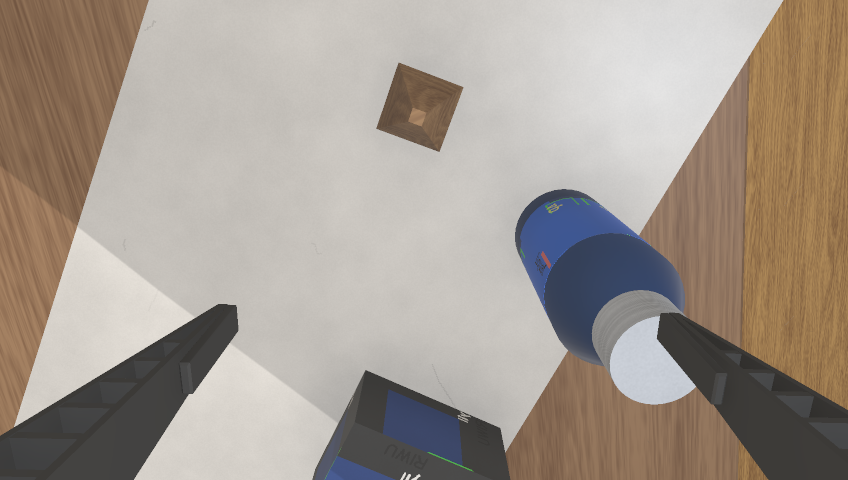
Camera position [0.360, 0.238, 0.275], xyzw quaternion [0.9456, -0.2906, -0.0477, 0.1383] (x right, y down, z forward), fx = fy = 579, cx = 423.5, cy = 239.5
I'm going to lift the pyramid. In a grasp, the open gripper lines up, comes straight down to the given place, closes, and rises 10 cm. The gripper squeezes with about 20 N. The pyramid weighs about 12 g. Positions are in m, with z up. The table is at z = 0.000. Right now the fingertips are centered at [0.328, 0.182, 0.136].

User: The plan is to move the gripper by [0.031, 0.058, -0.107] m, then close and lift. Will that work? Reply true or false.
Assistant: false

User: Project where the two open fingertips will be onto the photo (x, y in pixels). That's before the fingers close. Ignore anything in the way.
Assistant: [290, 60] and [561, 65]

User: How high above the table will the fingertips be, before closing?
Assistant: 0.029 m

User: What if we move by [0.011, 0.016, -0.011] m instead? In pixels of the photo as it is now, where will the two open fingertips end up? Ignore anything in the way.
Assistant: [244, 234] and [652, 242]
